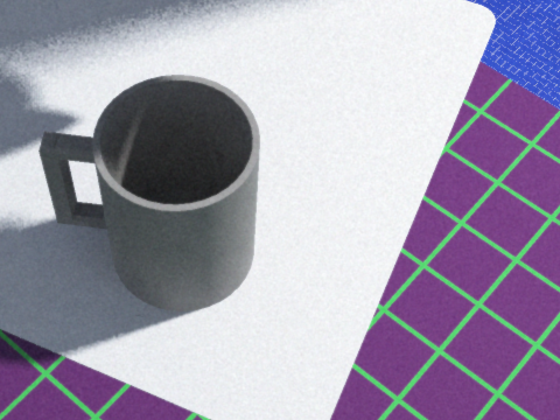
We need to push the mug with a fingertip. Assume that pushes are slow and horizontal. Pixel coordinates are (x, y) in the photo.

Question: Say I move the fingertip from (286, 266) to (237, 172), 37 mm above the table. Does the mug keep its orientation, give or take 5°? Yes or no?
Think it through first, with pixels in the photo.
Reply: In the photo, it goes mostly up.
The center of mass is at (168, 203). Projected to the push's height, it's at (169, 211).
The push's line passes right of the center of mass.
Pushing up, right of the center of mass, turns it counterclockwise.
Answer: No
